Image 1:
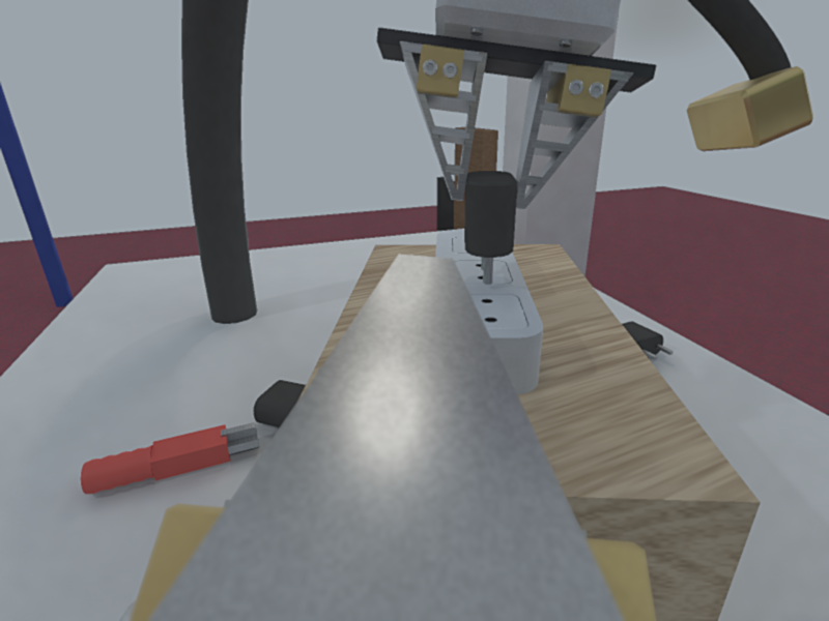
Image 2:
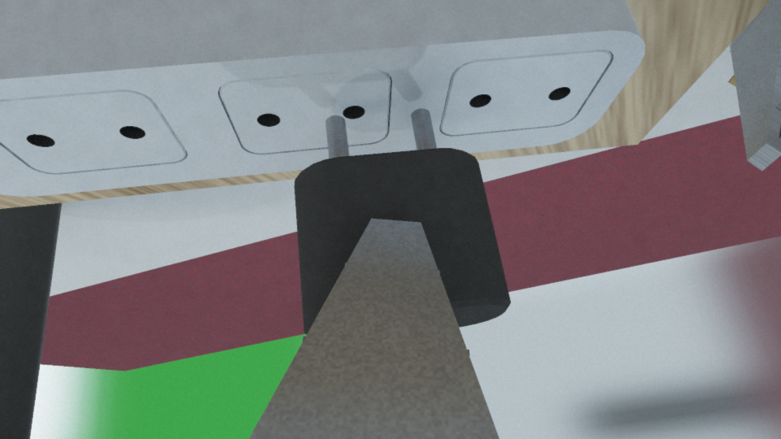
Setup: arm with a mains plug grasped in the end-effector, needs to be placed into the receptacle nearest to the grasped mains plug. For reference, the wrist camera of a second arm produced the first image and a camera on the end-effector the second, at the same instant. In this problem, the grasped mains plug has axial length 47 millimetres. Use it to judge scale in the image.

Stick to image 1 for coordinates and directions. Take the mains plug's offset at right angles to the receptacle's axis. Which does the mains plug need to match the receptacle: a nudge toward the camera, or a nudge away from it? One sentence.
It needs a nudge away from the camera.

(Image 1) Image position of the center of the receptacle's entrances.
(481, 271)

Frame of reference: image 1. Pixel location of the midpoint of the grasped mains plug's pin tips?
(486, 276)

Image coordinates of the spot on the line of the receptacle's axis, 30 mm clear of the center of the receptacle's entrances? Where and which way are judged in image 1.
(483, 212)

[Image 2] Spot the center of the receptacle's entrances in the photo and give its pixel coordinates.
(311, 116)

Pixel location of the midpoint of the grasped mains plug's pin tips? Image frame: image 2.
(377, 116)

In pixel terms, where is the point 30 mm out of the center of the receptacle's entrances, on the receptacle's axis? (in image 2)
(322, 240)

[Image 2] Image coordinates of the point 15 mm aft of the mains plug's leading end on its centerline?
(386, 175)

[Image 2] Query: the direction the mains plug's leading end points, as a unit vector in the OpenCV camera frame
[-0.13, -0.91, 0.39]

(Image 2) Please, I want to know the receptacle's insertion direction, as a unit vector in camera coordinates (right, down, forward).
[-0.13, -0.91, 0.39]

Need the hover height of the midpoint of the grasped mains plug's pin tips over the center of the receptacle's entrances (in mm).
2.6

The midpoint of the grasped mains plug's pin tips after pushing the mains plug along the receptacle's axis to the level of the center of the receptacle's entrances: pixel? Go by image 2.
(376, 106)

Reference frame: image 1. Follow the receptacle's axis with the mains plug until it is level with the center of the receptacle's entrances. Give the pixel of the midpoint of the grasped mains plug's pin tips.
(486, 281)

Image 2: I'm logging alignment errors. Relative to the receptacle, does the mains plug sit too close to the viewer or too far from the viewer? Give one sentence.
It sits too close to the viewer.

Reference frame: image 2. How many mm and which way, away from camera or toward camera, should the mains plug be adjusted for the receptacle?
1.2 mm away from the camera.
